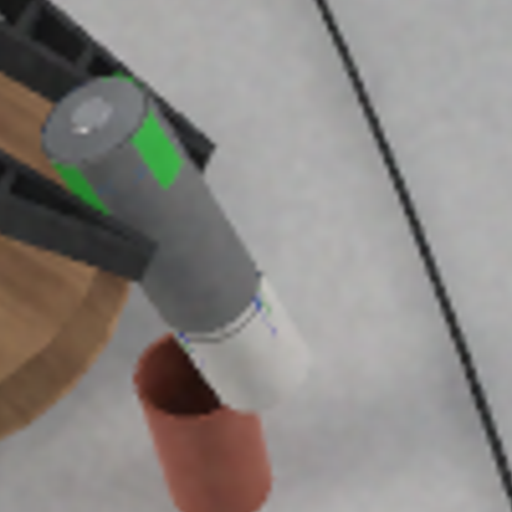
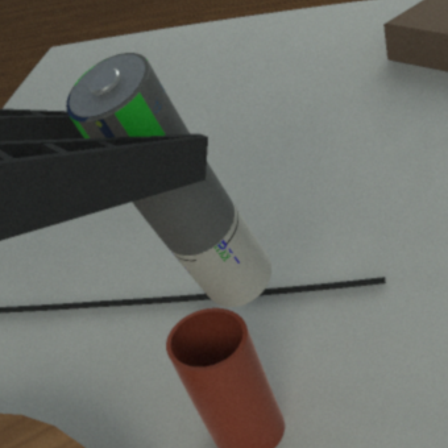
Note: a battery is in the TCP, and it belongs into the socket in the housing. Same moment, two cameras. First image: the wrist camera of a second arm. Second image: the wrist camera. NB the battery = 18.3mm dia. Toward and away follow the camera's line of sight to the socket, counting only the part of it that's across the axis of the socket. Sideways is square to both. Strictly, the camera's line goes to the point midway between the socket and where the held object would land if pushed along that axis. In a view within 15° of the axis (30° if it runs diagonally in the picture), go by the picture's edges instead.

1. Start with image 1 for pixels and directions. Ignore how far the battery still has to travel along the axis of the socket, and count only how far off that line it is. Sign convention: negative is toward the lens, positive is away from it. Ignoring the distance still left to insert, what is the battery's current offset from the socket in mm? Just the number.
-9
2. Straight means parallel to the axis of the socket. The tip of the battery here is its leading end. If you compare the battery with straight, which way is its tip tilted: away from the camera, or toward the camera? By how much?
Toward the camera, 7.9 degrees
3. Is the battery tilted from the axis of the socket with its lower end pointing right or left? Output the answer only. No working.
Right
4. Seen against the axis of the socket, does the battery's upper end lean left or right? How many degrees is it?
Left, 14.9°
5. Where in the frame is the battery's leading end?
(263, 371)
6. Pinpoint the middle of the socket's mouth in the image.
(191, 374)
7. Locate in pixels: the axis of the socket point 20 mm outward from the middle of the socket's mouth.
(173, 310)
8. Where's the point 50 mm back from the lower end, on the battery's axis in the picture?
(138, 185)
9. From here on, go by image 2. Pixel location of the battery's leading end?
(238, 275)
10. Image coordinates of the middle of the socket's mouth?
(206, 338)
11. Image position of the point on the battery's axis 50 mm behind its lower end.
(141, 139)
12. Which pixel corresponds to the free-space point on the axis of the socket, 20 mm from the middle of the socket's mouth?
(181, 278)
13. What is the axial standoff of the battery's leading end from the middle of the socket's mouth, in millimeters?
8 mm
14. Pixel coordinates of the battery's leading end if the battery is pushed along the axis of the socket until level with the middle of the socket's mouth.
(246, 299)
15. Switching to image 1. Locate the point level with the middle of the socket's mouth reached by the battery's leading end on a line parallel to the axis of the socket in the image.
(269, 397)
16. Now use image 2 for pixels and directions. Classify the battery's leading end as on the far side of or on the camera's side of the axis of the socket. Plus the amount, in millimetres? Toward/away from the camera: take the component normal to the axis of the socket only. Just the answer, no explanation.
Far side, 8 mm
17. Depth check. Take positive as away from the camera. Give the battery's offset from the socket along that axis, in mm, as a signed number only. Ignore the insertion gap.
+8
